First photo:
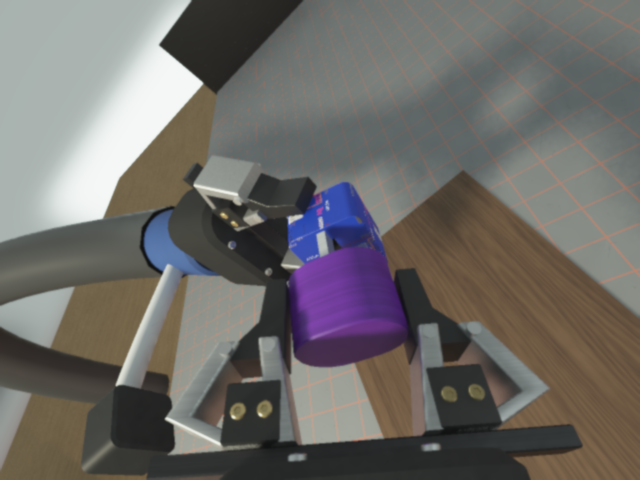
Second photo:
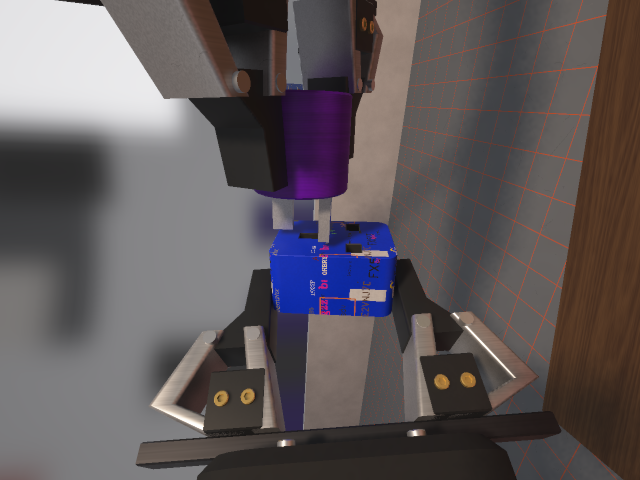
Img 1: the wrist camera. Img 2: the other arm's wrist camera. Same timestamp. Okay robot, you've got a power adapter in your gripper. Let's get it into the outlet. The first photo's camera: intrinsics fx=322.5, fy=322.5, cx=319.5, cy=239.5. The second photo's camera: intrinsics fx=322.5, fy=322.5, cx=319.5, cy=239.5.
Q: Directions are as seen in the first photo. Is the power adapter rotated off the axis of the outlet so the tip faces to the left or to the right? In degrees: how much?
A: 2° left

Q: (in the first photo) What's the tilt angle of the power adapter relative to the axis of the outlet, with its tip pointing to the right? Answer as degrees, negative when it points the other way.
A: -2

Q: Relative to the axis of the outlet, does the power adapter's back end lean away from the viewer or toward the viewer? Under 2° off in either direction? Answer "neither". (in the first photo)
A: neither

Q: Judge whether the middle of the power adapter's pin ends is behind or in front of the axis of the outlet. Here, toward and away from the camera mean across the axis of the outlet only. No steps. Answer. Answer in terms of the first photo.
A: in front

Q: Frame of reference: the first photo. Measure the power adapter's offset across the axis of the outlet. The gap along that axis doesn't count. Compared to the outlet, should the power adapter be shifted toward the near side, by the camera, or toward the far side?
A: Toward the far side, 11.0 mm.
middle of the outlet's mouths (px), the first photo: [339, 254]
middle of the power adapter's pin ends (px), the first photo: [331, 244]
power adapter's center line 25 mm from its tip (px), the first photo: [340, 289]
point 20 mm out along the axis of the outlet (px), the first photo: [345, 287]
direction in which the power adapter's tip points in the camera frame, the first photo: [-0.12, -0.75, 0.65]
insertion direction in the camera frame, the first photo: [-0.09, -0.75, 0.66]
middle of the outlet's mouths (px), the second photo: [329, 236]
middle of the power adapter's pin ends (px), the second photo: [301, 229]
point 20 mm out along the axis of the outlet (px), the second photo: [330, 187]
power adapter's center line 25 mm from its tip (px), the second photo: [302, 167]
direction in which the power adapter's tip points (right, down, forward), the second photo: [-0.02, 0.93, 0.36]
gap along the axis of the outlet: 2.4 mm
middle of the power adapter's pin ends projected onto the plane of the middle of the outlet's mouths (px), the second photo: [302, 234]
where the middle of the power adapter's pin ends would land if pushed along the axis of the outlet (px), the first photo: [331, 241]

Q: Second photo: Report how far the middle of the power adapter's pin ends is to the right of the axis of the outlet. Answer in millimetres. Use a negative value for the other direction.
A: -11.3

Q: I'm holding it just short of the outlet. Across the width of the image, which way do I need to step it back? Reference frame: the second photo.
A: To the right.
